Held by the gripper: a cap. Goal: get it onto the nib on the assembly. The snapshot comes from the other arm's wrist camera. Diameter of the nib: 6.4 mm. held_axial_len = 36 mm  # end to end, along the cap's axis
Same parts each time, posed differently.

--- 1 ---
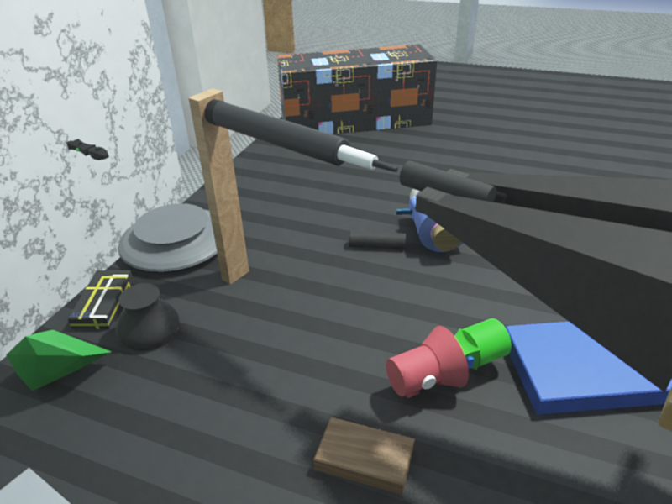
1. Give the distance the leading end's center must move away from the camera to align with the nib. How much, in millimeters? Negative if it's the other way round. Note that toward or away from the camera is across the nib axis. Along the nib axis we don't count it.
0.0
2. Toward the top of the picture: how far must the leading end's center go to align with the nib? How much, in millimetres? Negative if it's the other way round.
0.0
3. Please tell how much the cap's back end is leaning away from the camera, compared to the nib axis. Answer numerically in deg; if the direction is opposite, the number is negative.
0.0

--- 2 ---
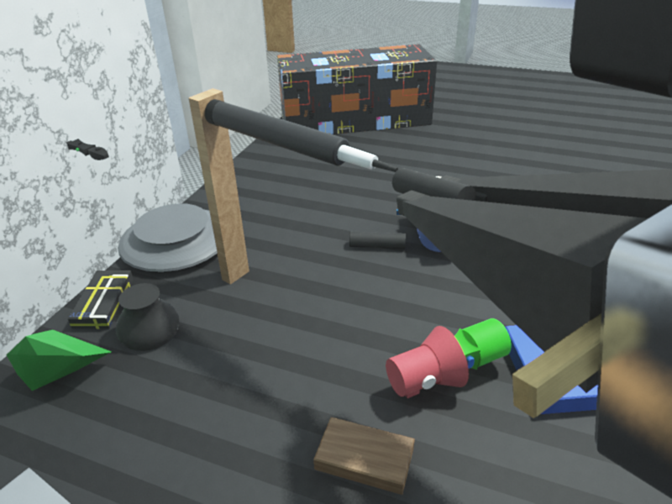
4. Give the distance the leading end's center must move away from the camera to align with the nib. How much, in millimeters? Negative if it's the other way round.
-3.0
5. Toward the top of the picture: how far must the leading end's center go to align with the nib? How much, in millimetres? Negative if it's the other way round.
3.3
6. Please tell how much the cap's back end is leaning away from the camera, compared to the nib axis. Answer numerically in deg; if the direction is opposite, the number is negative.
-21.2

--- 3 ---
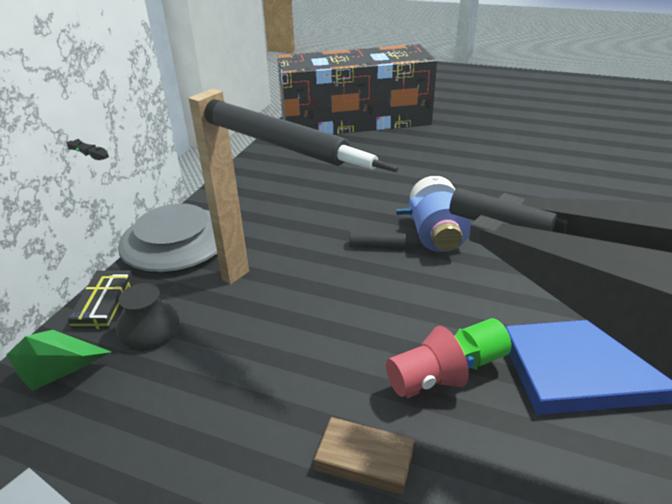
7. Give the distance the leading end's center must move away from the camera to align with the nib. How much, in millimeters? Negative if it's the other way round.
0.6
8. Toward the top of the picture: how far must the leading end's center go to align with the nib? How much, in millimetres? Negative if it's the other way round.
4.4
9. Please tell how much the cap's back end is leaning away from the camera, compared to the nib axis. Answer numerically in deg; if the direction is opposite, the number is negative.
5.2

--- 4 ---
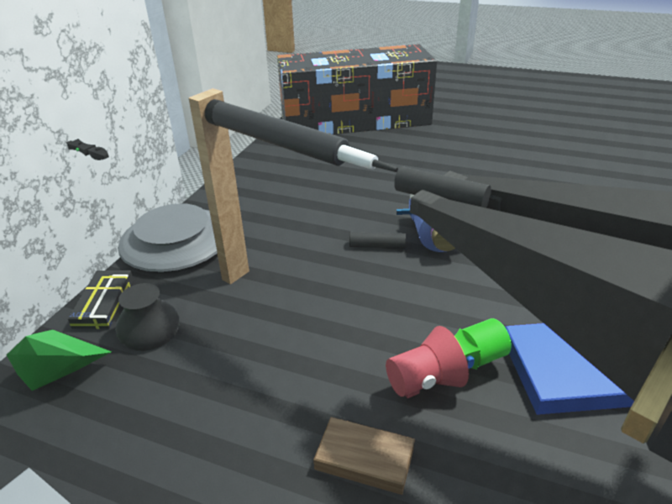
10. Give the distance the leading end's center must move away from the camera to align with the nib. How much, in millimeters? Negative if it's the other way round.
-1.8
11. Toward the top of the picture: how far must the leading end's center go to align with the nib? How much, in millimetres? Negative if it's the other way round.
2.9
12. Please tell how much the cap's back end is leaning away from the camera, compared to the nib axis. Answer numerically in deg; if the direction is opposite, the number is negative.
3.9

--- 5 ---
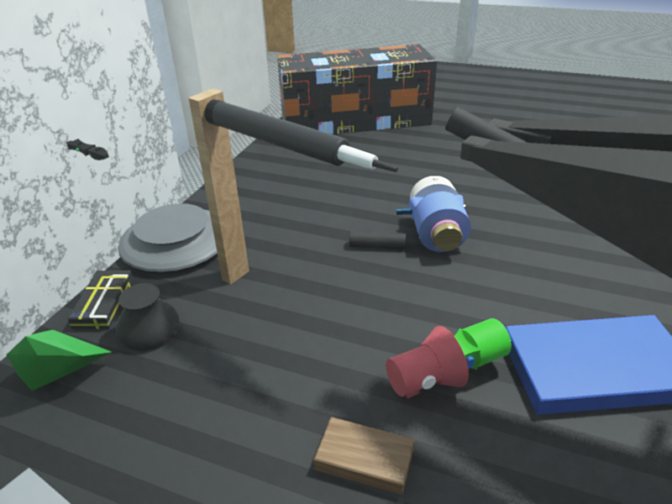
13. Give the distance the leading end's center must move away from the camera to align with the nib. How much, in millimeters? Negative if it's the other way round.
-12.7
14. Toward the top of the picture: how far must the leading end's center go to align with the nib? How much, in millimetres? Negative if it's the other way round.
-25.3
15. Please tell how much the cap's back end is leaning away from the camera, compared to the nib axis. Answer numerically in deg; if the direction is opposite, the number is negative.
17.1

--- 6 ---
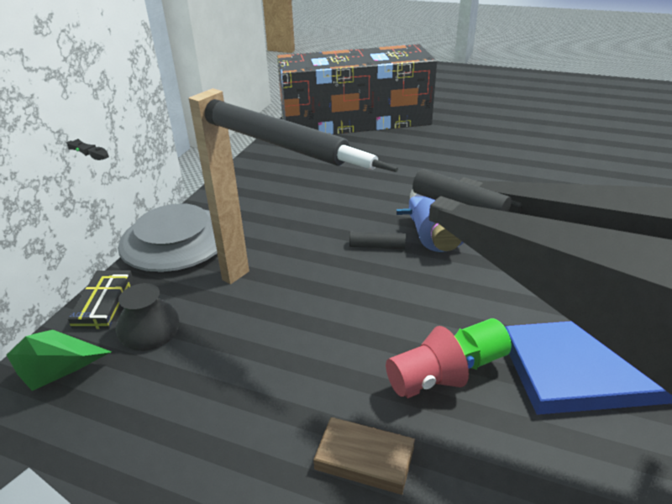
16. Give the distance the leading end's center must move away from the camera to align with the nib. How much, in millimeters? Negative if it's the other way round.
-0.9
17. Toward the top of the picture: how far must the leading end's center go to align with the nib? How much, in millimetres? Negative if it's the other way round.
1.4
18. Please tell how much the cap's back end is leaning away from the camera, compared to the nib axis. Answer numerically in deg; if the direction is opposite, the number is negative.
-0.1

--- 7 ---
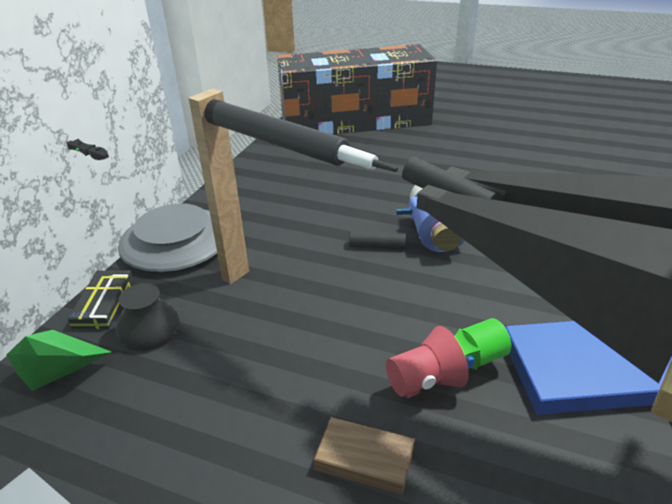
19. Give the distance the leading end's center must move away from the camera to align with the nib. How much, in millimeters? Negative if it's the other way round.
-3.3
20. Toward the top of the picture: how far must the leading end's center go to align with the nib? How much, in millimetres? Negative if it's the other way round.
-2.2
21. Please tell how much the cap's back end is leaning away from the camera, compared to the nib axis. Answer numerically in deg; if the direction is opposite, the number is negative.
6.2

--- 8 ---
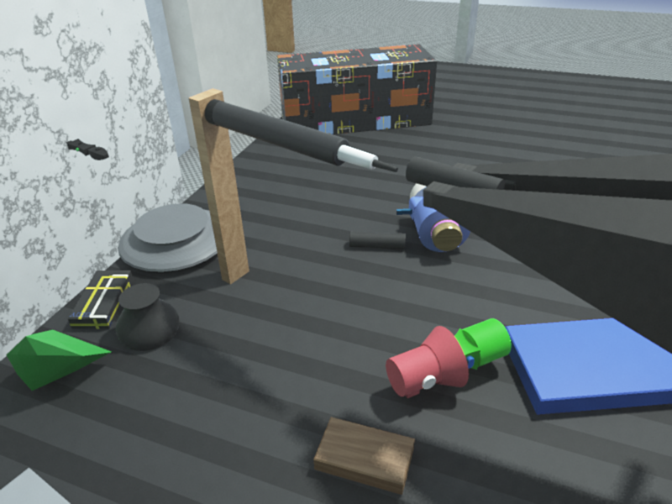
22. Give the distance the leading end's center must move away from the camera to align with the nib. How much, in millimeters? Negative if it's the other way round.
1.1
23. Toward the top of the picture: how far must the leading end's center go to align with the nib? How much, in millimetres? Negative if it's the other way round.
-2.2
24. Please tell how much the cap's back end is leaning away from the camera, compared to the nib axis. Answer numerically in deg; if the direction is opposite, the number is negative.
1.1
